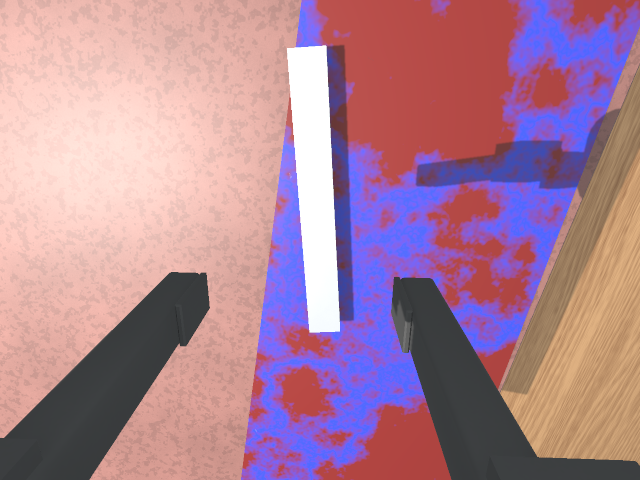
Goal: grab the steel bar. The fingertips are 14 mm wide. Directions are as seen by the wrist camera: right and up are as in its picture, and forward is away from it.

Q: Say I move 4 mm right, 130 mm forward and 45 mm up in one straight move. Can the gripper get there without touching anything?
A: Yes.
